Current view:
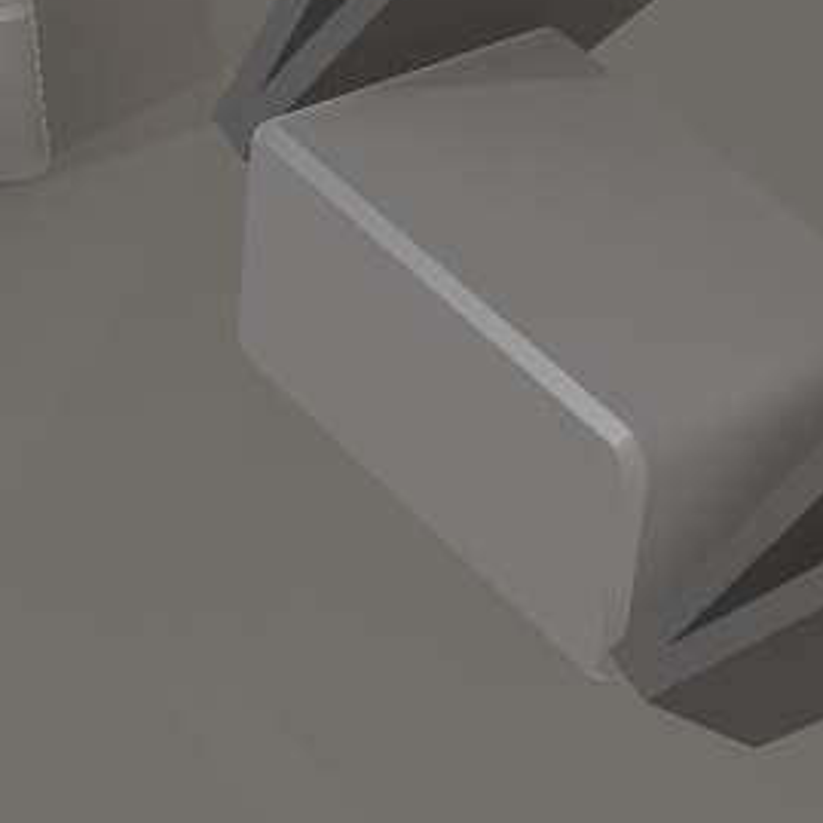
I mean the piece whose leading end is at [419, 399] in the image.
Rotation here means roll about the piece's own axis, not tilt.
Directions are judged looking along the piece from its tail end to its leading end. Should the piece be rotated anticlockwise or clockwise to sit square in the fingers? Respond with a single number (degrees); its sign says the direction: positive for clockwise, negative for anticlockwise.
-15
